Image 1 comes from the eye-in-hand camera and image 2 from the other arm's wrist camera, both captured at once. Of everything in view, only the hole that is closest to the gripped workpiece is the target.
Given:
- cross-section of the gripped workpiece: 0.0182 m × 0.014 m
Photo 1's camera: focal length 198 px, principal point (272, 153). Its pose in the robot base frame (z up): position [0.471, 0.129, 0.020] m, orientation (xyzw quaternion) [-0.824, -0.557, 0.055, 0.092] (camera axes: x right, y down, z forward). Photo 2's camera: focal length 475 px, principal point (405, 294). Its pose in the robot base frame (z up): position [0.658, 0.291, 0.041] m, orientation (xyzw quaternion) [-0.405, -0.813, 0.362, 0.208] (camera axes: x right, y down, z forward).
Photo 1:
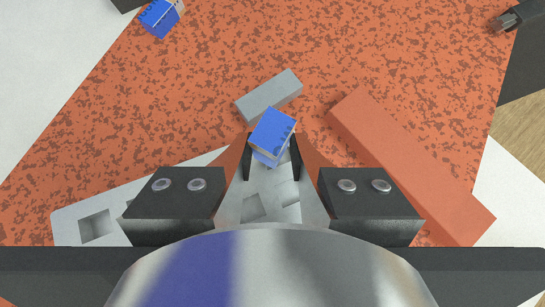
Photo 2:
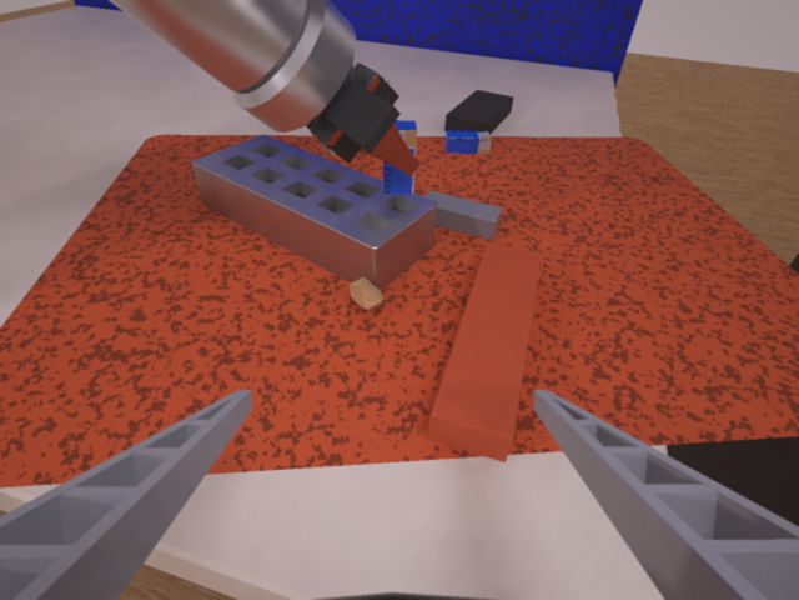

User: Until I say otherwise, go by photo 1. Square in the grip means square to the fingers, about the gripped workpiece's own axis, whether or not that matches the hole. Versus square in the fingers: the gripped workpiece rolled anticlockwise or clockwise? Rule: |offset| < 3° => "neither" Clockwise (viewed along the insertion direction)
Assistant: clockwise

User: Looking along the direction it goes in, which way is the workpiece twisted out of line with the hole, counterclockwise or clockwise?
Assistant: It's twisted 38.5° counterclockwise out of line.

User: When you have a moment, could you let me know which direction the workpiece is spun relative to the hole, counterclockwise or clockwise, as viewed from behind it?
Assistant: Counterclockwise

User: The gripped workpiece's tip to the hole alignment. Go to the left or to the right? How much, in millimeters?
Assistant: 3.3 mm right

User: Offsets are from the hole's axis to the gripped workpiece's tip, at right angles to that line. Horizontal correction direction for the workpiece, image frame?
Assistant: right
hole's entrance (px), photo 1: (276, 154)
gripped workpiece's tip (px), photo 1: (271, 151)
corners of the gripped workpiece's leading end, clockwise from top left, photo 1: (269, 133), (289, 144), (274, 169), (254, 158)
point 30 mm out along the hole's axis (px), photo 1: (278, 142)
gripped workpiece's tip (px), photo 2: (397, 188)
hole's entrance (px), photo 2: (399, 204)
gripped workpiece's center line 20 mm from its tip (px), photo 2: (399, 157)
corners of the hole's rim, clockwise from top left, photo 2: (380, 204), (394, 195), (419, 205), (405, 214)
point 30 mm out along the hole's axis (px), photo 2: (401, 158)
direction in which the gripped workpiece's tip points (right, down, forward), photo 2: [-0.04, 0.76, 0.65]
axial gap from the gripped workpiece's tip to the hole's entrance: 9.3 mm
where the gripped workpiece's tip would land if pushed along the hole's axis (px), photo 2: (397, 202)
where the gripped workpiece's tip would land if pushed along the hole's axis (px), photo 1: (271, 154)

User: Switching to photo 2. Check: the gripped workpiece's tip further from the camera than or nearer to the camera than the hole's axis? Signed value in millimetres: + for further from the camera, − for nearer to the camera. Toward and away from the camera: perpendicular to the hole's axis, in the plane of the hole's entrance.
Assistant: +2.9
